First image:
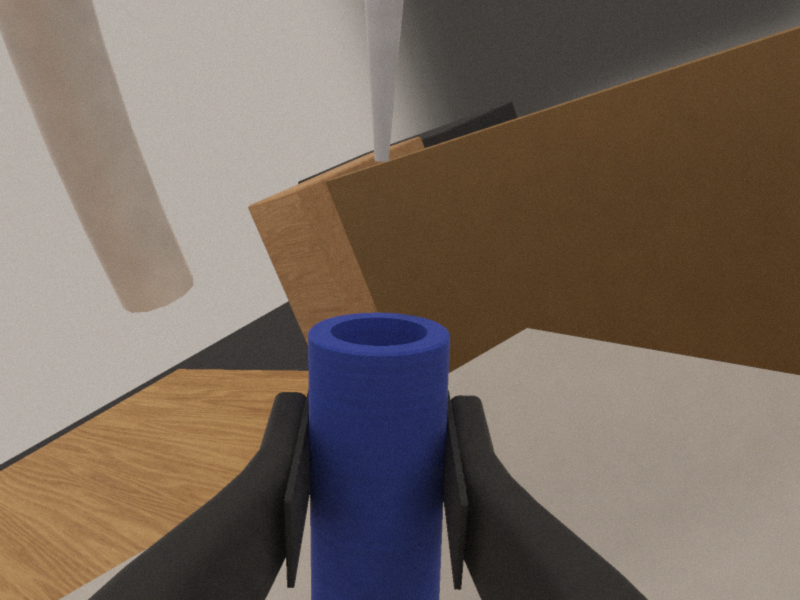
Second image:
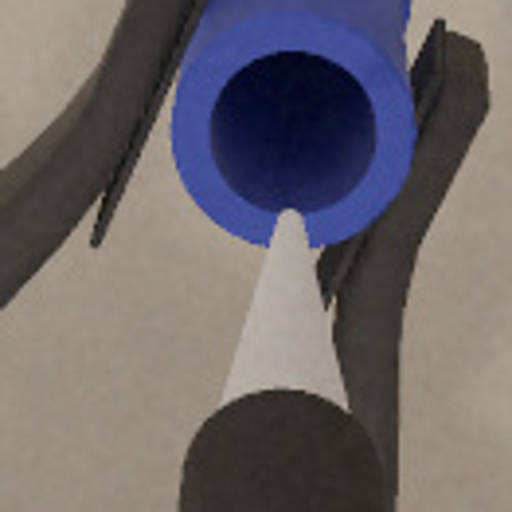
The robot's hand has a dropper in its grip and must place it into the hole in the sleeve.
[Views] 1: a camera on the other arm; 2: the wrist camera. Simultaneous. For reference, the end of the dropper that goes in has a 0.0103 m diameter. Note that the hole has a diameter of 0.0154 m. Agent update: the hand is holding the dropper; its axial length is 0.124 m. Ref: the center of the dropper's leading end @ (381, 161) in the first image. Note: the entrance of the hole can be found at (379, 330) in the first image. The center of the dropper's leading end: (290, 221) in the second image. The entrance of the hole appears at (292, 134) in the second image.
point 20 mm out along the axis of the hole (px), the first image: (381, 203)
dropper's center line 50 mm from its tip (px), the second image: (282, 455)
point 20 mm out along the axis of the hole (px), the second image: (290, 198)
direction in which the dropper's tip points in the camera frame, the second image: [0.02, -0.36, 0.93]
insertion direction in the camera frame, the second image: [0.02, -0.36, 0.93]
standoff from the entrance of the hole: 26 mm
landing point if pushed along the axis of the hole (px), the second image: (292, 134)
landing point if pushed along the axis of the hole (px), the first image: (379, 330)
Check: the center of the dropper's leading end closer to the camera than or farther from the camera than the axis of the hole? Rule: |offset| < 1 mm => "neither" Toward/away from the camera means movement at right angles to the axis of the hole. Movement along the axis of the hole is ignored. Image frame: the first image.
neither
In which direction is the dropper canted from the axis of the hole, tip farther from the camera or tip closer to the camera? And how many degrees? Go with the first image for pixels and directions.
0°
